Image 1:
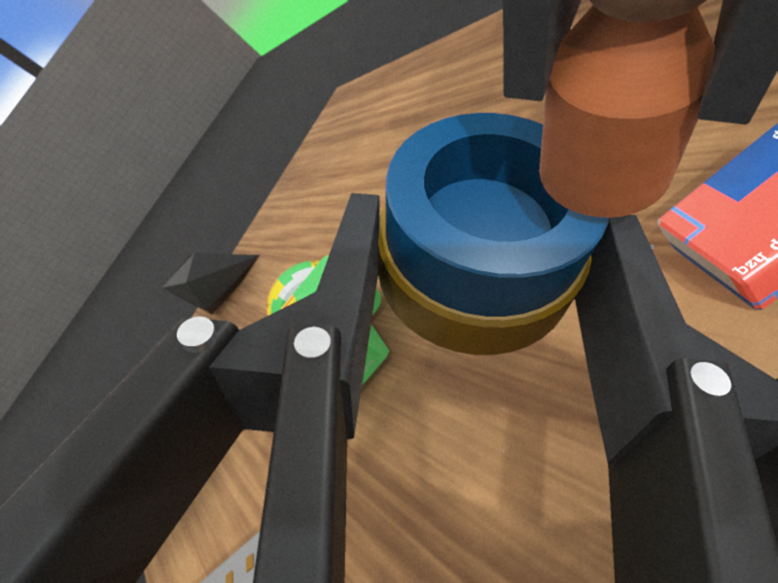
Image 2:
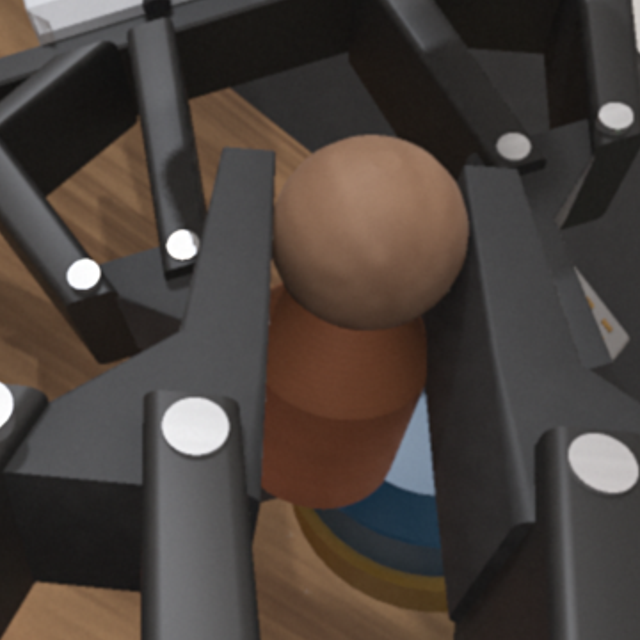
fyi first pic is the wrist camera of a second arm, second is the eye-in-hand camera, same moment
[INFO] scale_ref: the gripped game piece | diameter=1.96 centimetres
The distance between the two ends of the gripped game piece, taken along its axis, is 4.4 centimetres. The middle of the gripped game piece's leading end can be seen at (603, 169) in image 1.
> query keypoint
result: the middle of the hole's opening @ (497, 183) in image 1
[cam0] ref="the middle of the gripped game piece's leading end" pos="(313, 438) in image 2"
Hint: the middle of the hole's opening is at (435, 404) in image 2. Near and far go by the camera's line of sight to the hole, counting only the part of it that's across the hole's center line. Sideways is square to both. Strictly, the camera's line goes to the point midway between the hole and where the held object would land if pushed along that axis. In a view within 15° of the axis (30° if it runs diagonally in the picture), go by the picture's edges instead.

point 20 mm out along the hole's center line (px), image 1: (527, 73)
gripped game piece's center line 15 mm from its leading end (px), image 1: (622, 91)
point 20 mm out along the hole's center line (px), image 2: (448, 320)
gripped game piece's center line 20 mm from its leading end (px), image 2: (339, 337)
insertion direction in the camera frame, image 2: [0.17, 0.51, 0.84]
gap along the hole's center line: 3.5 mm
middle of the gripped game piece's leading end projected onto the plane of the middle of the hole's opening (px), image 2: (314, 449)
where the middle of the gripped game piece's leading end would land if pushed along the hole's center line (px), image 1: (595, 185)

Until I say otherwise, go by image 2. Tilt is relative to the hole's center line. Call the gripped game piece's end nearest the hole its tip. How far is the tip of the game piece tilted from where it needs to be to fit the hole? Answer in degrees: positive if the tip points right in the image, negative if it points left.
-10°

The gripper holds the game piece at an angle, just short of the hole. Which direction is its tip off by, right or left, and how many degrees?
Left, 10 degrees

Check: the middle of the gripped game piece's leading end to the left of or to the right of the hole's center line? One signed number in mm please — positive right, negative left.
-14.6

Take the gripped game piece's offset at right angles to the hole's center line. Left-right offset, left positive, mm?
14.6 mm

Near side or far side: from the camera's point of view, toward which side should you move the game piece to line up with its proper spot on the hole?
Far side

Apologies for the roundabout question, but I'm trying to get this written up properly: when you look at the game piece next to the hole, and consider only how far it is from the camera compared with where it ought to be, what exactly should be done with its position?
Move it farther from the camera

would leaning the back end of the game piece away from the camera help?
no

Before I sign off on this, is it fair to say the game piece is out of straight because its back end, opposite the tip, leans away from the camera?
Yes
